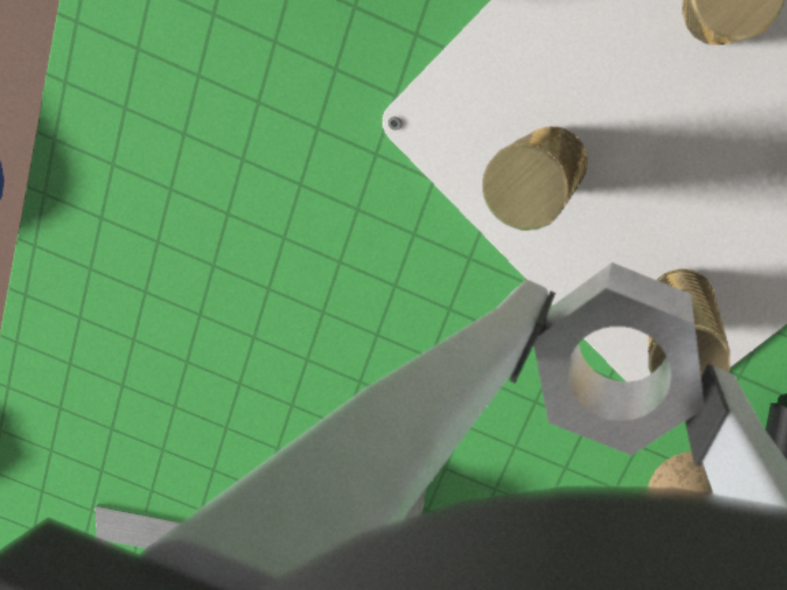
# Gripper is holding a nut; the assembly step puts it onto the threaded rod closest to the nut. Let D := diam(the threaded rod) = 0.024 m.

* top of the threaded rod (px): (689, 364)
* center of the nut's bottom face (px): (623, 340)
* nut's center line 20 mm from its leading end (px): (619, 374)
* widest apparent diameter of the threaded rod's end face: 77 px
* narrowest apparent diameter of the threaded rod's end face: 70 px
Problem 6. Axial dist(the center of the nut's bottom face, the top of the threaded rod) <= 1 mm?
no
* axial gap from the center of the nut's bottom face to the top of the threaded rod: 7.1 mm
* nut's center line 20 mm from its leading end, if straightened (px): (619, 373)
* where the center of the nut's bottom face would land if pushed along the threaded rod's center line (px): (624, 329)
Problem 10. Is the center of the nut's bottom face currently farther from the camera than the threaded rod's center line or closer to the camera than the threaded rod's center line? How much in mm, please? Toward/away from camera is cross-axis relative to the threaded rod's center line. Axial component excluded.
closer, 10.4 mm
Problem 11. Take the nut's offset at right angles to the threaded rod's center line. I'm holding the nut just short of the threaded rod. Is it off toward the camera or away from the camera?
It's off toward the camera.
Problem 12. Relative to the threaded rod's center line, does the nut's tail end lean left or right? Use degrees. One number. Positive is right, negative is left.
0
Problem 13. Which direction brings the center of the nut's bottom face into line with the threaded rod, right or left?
right
